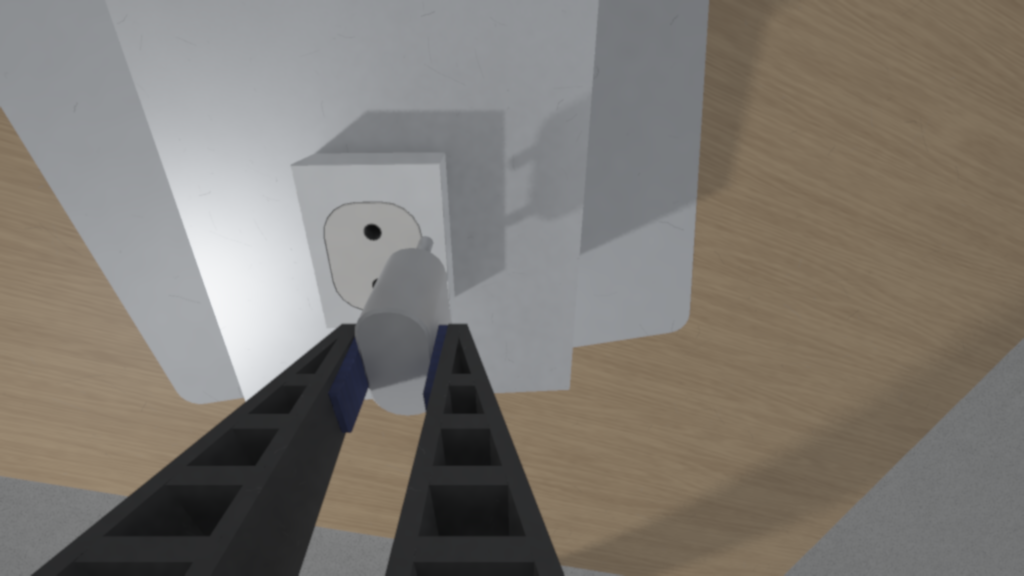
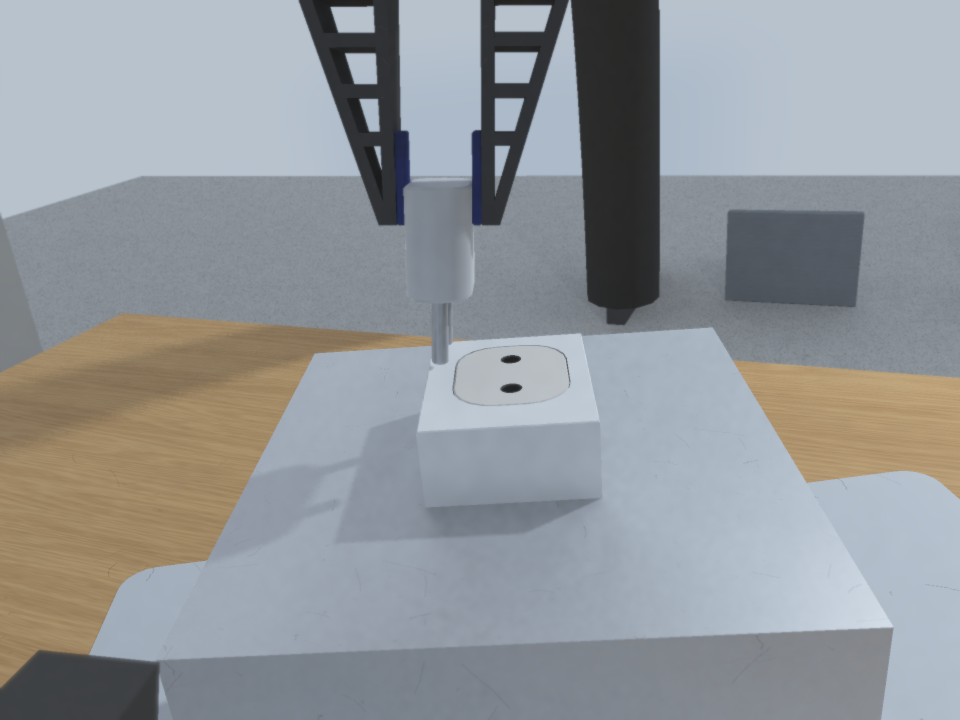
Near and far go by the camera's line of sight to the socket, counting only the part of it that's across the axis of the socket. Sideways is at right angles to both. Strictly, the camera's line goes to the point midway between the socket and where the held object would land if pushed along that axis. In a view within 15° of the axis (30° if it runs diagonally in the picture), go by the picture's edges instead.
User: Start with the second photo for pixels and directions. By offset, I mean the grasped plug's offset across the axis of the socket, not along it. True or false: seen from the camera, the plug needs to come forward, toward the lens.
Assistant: True
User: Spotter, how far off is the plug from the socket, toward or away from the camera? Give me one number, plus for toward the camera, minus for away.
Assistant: -1.9 mm
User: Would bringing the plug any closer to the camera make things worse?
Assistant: No
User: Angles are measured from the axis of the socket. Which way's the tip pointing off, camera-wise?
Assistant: Toward the camera.
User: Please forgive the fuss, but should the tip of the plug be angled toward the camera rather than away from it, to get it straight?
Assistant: No
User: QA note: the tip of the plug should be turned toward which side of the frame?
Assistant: Right
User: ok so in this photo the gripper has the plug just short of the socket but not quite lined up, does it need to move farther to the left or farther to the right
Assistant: farther to the right
